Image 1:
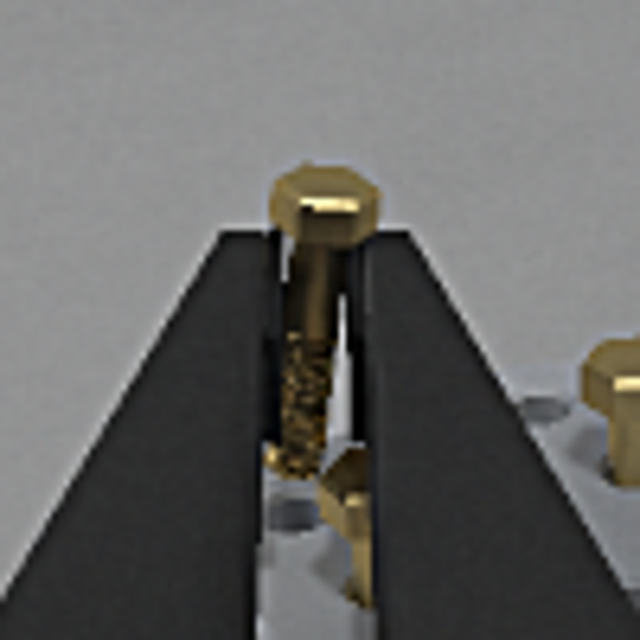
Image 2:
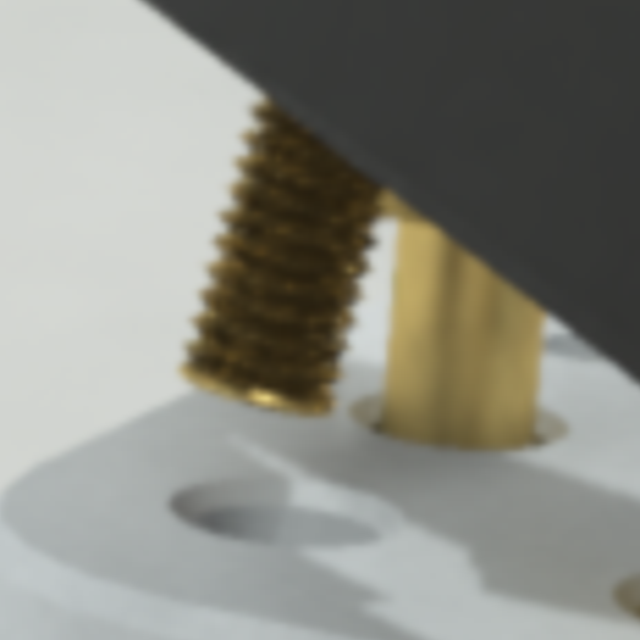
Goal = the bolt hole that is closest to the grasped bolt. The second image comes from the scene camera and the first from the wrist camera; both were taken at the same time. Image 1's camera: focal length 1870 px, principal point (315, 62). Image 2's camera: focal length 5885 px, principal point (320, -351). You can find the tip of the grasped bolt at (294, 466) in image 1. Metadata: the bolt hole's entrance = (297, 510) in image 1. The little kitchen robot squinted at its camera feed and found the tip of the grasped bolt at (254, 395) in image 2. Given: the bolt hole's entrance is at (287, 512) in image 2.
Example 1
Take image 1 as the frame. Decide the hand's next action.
Swing the grasped bolt's tail end 13 deg left, pivoting on its tip. Shift the grasped bolt 3 mm toward the camera. Then slide it straight in.
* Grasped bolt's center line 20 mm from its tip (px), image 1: (315, 291)
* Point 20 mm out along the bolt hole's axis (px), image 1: (273, 334)
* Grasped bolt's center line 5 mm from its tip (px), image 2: (291, 257)
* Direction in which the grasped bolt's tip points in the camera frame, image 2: [-0.26, 0.97, 0.01]
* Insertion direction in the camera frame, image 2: [-0.08, 0.99, 0.14]
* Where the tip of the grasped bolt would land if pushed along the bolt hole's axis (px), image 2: (246, 491)
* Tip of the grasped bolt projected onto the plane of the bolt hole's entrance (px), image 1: (298, 495)
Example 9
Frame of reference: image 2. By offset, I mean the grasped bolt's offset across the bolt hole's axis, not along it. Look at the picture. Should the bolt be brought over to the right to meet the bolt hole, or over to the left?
right
